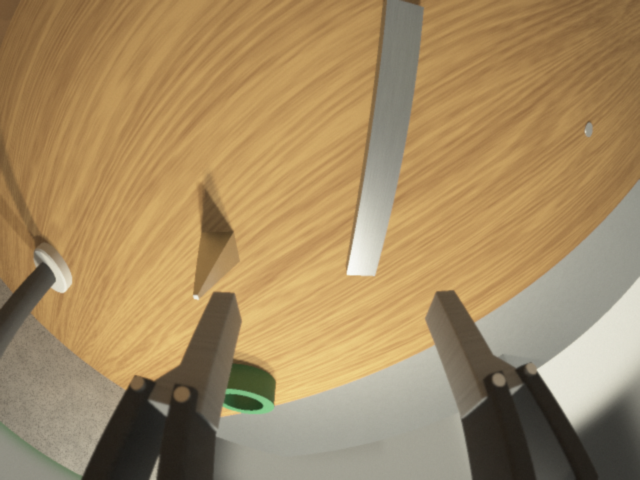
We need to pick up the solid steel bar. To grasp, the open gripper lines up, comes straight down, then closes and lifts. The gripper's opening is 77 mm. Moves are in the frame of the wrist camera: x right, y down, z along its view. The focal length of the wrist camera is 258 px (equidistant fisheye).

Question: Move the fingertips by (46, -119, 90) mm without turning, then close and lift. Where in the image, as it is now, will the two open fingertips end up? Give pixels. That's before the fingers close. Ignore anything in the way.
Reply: (338, 120) and (430, 129)

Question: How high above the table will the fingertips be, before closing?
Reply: 7 mm

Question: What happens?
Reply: It slips out of the fingers as they lift.

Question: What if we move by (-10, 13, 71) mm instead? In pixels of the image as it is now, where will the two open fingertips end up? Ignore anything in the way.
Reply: (257, 298) and (372, 299)

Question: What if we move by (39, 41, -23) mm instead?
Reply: (341, 433) and (514, 396)

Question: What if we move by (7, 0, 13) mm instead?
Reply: (264, 301) and (433, 298)

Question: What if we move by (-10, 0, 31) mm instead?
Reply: (237, 291) and (387, 292)
